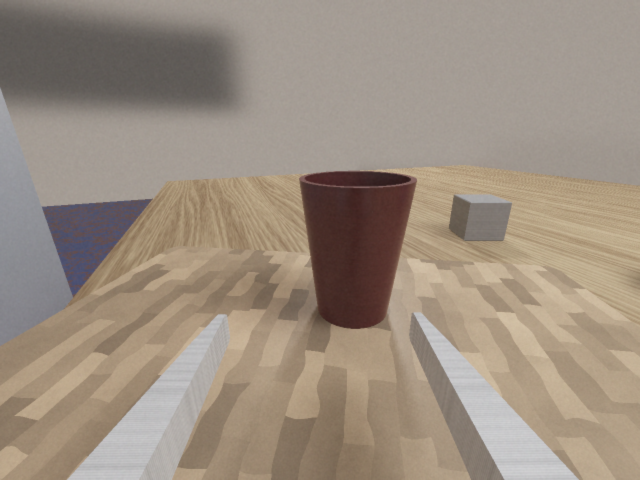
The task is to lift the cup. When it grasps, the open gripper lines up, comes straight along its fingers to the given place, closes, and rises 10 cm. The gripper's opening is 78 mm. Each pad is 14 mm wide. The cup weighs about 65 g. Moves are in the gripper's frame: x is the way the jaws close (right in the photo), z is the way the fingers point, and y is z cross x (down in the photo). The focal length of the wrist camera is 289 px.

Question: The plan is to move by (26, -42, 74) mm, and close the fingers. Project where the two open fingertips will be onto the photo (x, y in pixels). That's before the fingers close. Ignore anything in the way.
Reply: (298, 193) and (424, 192)

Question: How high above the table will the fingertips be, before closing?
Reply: 89 mm

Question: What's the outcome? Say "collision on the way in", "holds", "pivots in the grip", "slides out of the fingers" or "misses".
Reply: holds
